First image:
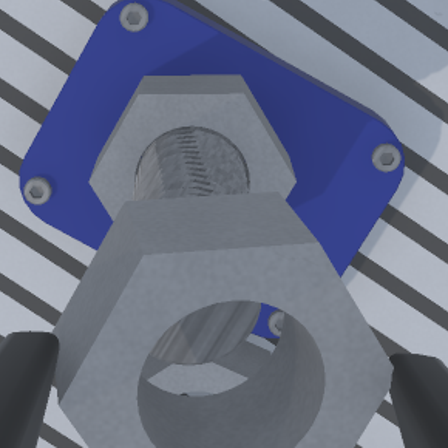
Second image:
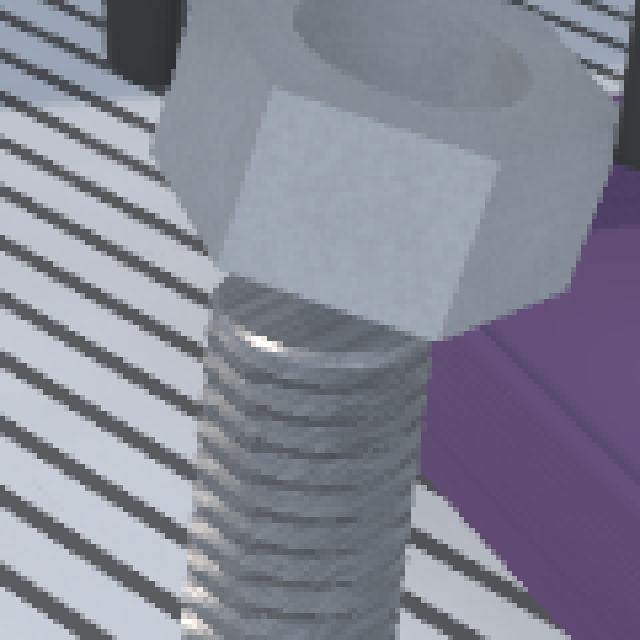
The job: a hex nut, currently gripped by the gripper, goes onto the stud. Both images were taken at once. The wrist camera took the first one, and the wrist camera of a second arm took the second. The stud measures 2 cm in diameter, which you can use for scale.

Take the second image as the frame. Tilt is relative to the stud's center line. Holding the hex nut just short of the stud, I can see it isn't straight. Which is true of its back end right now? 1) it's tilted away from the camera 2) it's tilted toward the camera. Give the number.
2
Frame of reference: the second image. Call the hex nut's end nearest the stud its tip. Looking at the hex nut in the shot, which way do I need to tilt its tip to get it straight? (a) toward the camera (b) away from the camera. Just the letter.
a
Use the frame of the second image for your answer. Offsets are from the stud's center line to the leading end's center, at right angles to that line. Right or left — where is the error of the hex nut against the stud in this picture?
Right
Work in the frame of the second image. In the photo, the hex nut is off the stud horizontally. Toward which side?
The right side
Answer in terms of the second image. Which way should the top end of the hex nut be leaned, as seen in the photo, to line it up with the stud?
Left
